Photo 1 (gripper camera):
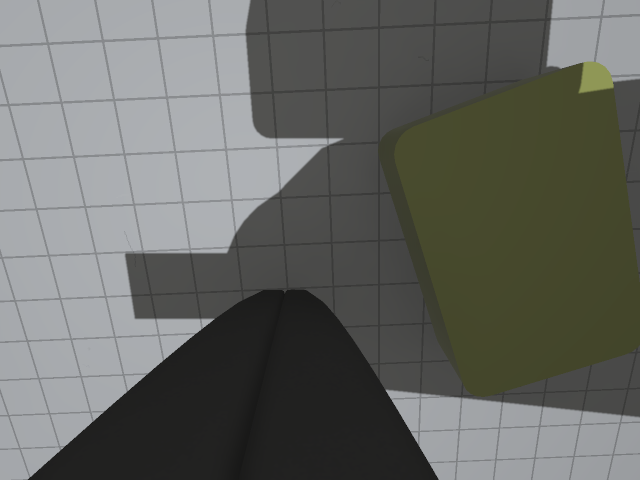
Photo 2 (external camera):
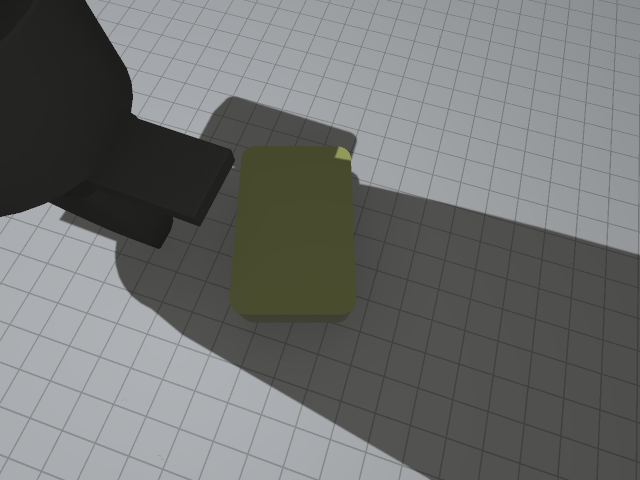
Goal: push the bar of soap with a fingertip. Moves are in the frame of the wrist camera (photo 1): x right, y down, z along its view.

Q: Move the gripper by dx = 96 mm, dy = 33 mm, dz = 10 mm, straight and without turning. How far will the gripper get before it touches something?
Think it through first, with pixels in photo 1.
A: Path of the gripper's tip: [285, 305] to [566, 394]
Height above the table: 7 mm to 7 mm
After 37 mm, a finger hits the bar of soap at [455, 352].
Answer: About 37 mm

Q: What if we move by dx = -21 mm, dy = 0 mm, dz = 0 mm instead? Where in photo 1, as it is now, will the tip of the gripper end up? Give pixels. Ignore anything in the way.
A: [219, 305]
